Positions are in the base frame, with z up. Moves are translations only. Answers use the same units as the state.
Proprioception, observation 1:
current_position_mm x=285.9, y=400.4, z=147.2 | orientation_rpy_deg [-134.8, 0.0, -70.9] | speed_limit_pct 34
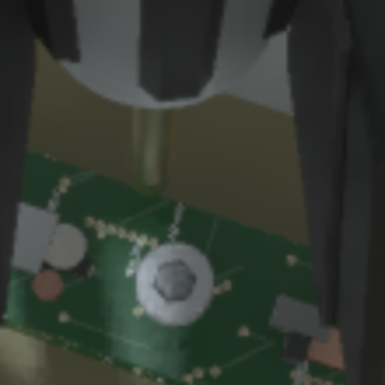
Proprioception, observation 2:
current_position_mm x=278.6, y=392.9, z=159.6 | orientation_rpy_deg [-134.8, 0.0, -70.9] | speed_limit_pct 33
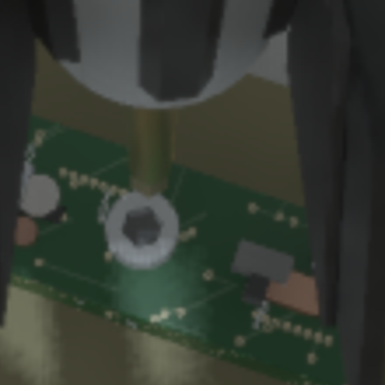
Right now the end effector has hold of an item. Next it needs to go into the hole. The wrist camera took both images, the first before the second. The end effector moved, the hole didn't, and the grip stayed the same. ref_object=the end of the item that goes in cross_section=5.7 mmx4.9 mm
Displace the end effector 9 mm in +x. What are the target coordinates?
x=287.6, y=392.9, z=159.6
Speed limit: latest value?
33%
